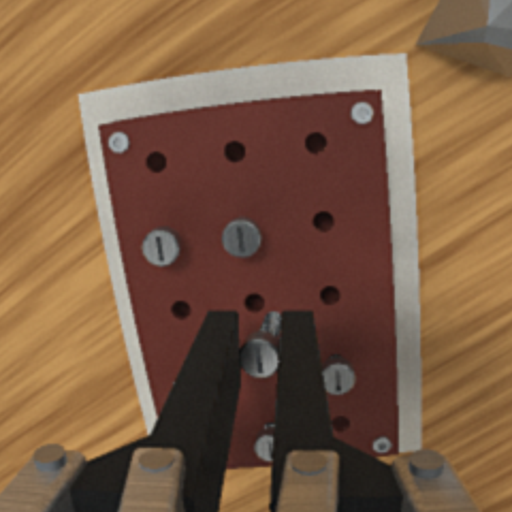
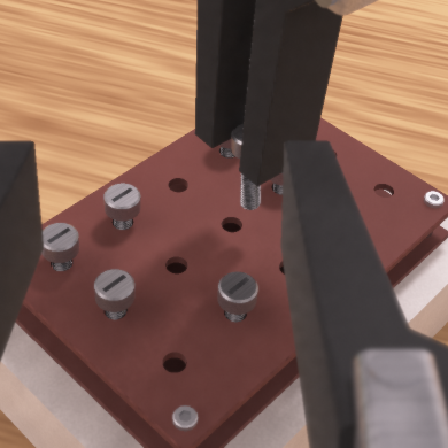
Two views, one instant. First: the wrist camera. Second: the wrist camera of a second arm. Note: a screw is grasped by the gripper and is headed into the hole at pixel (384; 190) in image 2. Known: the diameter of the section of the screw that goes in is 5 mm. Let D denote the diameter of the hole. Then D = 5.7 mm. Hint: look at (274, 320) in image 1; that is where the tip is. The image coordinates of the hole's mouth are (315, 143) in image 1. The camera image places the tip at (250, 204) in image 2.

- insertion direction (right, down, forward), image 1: [0.00, -0.39, 0.92]
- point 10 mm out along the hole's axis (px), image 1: (317, 147)
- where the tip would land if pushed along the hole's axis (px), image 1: (275, 302)
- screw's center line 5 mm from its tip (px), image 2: (250, 189)
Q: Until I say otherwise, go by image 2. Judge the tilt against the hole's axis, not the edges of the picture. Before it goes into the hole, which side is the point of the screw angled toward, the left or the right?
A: It's angled toward the right.
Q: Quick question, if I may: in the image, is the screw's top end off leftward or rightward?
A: It is off 5° leftward.
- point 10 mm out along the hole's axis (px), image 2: (390, 164)
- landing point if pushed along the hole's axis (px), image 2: (246, 237)
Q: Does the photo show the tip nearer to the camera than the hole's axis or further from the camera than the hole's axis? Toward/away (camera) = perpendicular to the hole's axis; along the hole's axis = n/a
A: nearer
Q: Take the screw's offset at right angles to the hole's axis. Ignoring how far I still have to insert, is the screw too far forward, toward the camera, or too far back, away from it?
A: It's too far forward.
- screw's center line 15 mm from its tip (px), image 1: (264, 345)
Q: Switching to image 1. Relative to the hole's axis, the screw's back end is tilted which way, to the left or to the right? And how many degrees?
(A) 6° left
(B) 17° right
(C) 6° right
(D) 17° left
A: A
